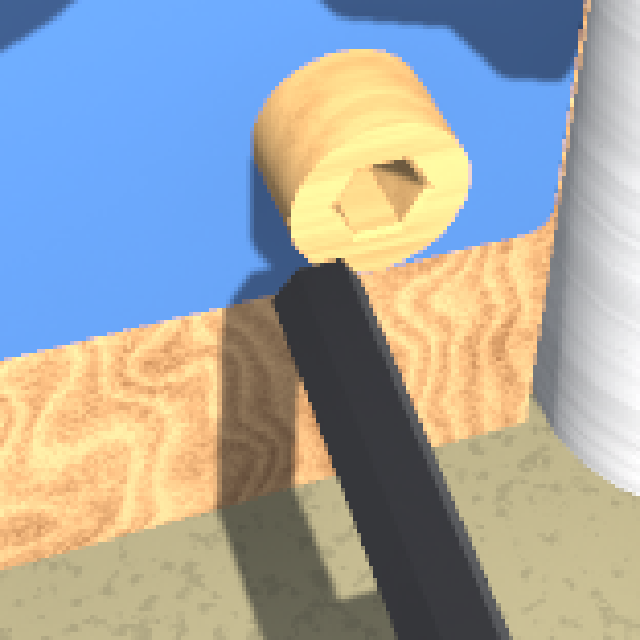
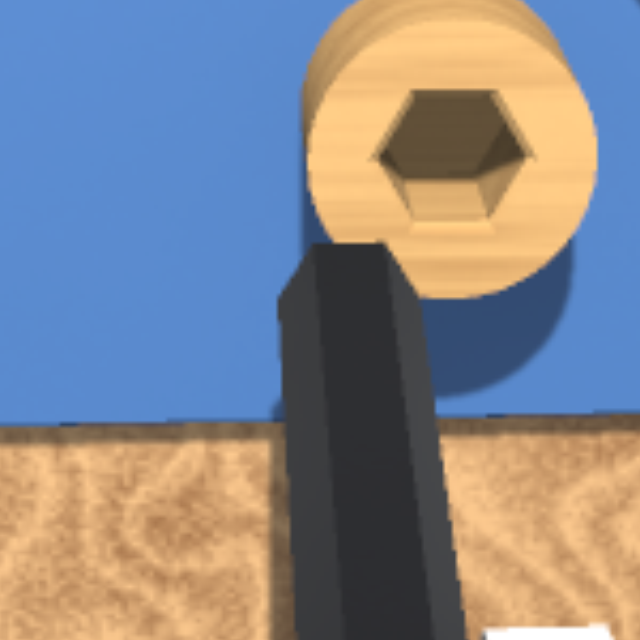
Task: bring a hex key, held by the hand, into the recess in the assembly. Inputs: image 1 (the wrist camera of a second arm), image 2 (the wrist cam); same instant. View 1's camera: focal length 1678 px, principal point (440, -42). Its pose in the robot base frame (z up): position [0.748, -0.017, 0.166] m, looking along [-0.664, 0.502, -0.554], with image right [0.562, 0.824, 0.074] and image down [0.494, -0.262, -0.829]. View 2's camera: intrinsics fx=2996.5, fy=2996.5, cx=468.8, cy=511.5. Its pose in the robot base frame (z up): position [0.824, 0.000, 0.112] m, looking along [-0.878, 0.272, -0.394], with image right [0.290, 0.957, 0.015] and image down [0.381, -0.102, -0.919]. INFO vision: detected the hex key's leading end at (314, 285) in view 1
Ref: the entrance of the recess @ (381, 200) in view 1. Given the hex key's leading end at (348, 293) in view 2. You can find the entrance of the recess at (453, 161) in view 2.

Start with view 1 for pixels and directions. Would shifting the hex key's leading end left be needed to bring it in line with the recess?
no
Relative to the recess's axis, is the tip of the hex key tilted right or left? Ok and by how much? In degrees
right, 4°
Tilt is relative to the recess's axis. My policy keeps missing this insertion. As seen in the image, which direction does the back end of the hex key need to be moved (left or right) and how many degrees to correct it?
Right, 4 degrees
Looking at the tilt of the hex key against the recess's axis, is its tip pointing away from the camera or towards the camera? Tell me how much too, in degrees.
towards, 8°
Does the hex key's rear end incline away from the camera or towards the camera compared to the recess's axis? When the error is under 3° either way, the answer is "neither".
away
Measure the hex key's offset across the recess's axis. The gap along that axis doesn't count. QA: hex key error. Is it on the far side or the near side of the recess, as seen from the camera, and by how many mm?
Far side, 5.3 mm
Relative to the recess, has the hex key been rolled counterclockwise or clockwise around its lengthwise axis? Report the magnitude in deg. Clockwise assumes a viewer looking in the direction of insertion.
0°
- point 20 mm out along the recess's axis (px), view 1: (465, 350)
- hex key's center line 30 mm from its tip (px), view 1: (426, 566)
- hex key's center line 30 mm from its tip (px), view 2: (373, 549)
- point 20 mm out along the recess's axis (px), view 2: (483, 262)
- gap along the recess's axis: 0.7 mm
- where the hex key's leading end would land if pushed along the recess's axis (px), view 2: (347, 290)
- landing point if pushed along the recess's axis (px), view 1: (312, 280)
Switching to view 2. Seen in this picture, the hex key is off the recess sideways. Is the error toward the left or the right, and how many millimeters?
Toward the left, 8.3 mm
